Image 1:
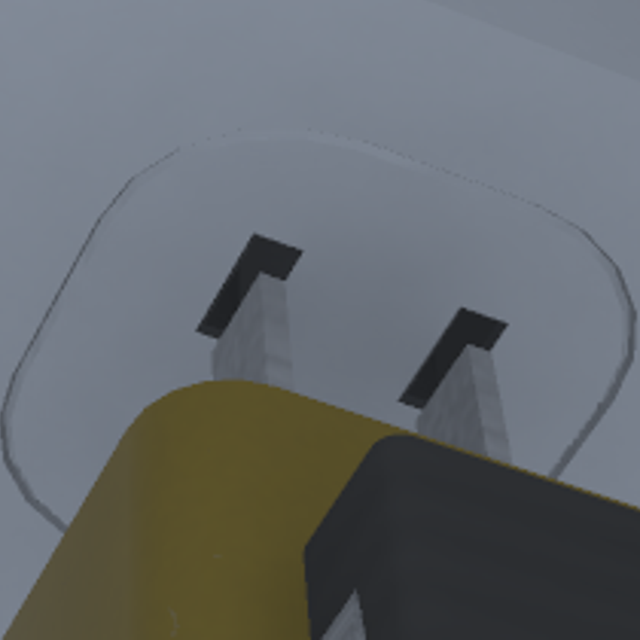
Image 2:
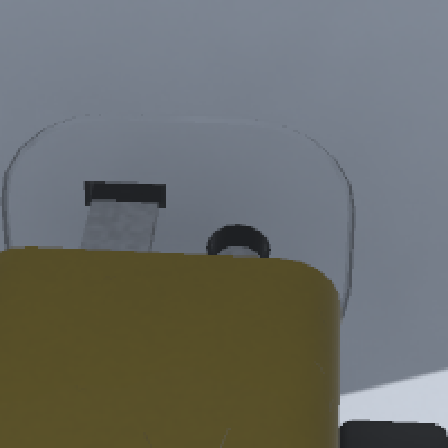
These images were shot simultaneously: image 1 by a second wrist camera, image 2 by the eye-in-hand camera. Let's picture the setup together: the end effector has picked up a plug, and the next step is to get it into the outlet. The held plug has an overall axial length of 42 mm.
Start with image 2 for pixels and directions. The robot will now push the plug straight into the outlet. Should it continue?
Yes. It's lined up and straight, so slide it straight in.
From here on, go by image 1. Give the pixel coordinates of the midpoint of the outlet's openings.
[312, 389]
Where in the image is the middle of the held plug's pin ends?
[310, 410]
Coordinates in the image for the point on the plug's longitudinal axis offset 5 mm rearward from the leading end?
[316, 475]
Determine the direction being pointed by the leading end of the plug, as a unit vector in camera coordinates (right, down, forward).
[0.00, -0.49, 0.87]
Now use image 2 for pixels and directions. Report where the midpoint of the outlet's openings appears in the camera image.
[179, 247]
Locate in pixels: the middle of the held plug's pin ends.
[178, 259]
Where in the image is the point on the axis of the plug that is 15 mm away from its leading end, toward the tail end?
[161, 371]
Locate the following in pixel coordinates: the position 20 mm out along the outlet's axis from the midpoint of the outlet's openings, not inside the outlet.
[157, 403]
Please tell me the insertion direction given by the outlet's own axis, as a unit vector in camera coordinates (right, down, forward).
[0.01, -0.48, 0.88]
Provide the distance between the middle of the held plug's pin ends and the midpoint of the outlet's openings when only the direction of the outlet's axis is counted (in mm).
1.6
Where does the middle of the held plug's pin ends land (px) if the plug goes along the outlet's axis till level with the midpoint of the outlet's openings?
[180, 248]
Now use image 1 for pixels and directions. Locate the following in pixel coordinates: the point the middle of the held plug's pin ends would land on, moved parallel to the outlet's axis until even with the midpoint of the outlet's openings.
[309, 390]
